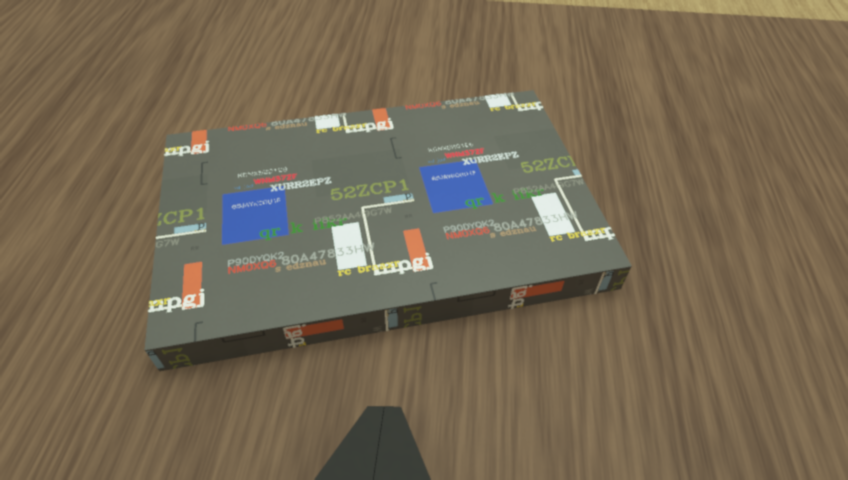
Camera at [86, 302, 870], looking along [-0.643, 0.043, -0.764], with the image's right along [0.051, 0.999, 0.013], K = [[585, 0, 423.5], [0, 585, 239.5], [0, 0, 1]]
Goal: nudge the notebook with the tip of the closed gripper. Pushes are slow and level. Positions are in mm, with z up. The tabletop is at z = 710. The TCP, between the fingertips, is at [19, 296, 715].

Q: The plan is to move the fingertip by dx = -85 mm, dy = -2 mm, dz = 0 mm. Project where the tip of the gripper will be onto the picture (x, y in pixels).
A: [377, 196]

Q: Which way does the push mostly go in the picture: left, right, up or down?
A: up

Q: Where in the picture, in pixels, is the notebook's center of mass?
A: [378, 206]

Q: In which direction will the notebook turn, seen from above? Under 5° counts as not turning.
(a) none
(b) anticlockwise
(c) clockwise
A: a

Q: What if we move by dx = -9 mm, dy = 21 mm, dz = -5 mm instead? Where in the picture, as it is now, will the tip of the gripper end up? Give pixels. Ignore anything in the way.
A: [455, 391]

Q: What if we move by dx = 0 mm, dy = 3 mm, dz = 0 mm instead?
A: [394, 416]

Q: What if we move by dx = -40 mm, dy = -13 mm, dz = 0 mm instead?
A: [341, 297]

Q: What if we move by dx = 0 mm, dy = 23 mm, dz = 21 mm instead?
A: [474, 377]

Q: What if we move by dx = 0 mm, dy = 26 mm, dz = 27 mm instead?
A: [487, 365]
